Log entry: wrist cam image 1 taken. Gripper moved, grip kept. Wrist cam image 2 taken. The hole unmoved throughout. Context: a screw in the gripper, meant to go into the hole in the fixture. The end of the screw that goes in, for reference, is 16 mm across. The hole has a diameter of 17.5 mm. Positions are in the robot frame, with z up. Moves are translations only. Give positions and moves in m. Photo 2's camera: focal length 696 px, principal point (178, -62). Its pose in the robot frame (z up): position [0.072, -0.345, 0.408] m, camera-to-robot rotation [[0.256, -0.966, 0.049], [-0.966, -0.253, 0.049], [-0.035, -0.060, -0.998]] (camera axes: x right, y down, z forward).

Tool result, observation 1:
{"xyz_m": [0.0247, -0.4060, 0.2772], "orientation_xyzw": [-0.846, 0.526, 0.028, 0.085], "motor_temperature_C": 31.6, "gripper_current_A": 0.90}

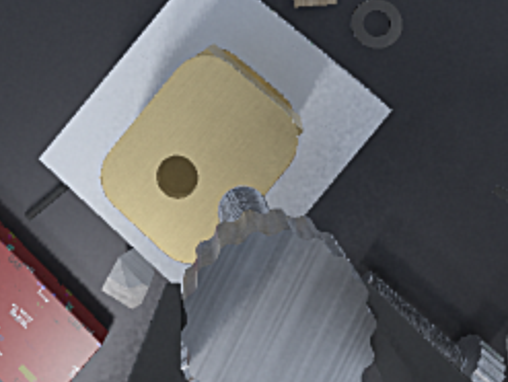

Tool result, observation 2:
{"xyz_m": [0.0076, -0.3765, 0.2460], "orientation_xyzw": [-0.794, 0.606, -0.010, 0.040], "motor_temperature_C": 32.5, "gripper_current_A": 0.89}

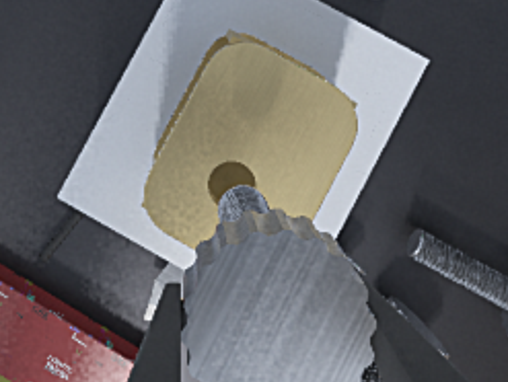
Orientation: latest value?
[-0.794, 0.606, -0.010, 0.040]
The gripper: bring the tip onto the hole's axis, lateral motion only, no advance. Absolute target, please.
[0.0042, -0.3754, 0.2460]
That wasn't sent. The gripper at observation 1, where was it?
[0.0247, -0.4060, 0.2772]
